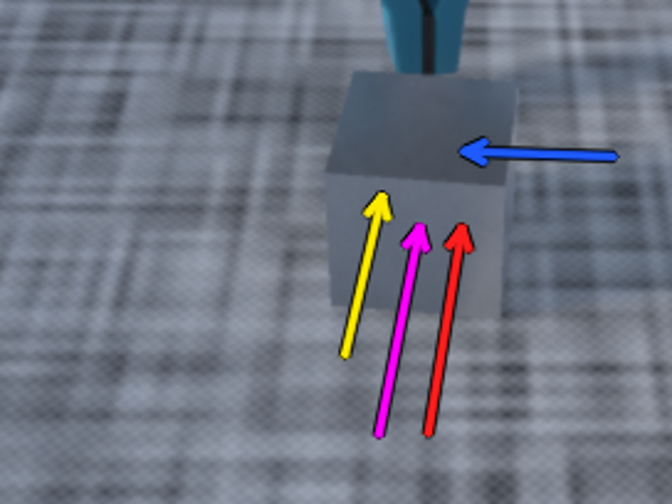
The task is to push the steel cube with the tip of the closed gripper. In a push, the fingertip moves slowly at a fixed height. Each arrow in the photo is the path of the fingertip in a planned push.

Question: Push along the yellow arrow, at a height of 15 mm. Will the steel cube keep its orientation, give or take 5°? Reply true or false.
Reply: false
